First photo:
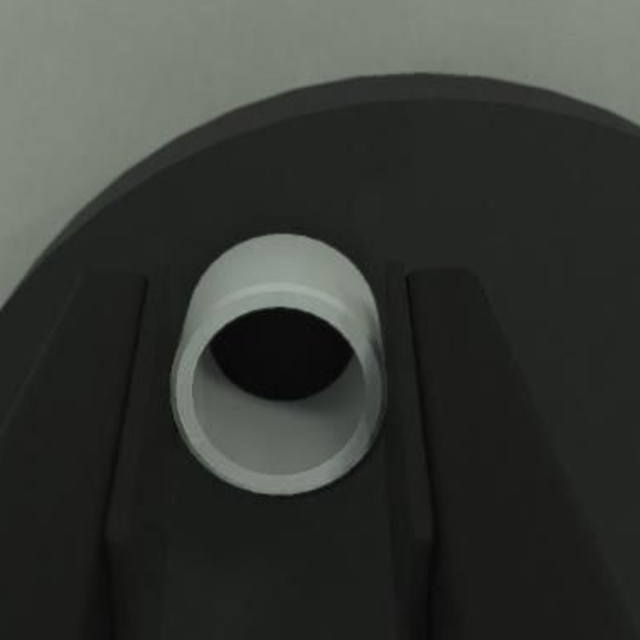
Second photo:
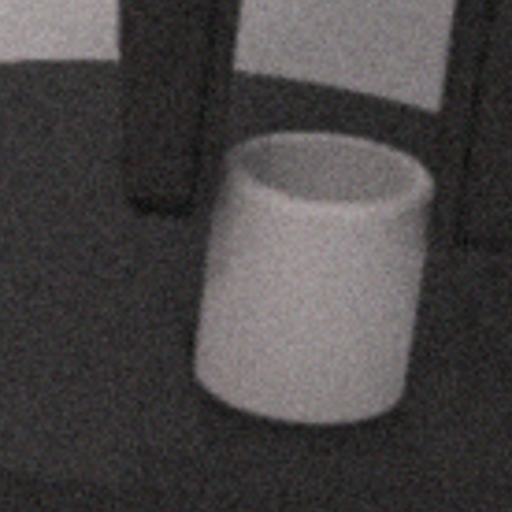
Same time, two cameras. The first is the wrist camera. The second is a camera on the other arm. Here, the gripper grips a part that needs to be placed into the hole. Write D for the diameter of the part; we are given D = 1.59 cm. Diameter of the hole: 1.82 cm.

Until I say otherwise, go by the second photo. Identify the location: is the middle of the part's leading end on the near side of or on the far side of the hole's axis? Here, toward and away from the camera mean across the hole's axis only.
Near side

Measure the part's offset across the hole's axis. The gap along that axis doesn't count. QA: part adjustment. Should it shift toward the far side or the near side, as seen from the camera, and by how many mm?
Far side, 6.2 mm
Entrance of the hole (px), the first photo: (285, 395)
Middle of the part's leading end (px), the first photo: (282, 328)
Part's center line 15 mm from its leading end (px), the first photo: (279, 383)
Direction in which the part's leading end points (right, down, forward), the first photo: [0.00, -0.12, 0.99]
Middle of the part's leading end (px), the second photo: (298, 375)
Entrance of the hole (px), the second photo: (297, 358)
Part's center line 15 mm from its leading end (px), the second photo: (323, 195)
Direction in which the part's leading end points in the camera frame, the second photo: [-0.03, 0.87, 0.49]
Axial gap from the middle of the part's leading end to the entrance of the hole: 1.5 mm
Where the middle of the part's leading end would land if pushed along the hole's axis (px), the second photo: (295, 392)
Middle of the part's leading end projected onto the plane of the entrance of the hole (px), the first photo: (283, 323)
